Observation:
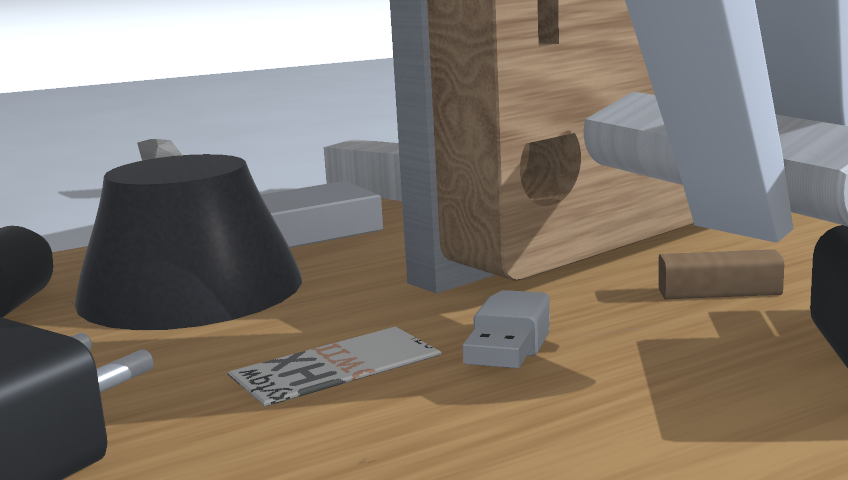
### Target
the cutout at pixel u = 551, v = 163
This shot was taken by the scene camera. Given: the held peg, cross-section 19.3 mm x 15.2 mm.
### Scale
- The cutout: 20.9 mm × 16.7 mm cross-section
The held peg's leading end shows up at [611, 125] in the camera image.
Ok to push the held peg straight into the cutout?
Not yet. Tilt the held peg's tail end 2.9 degrees toward the top of the picture and 4.1 degrees to the far side, pivoting on its tip. Turn it 17.0 degrees clockwise, as seen from its tail end. Move the held peg 11 mm toward the bottom of the picture and 9 mm to the near side. Then guide it straight in.
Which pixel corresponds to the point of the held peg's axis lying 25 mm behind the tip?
[690, 141]
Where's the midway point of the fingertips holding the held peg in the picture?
[779, 196]
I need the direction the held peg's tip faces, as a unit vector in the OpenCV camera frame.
[-0.55, -0.23, 0.80]
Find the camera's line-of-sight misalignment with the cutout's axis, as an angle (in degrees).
46.3
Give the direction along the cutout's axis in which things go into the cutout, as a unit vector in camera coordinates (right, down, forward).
[-0.62, -0.19, 0.76]
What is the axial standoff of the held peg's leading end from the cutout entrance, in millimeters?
9
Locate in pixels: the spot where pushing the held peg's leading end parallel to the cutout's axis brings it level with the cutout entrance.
[583, 121]
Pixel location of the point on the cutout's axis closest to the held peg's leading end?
[578, 168]
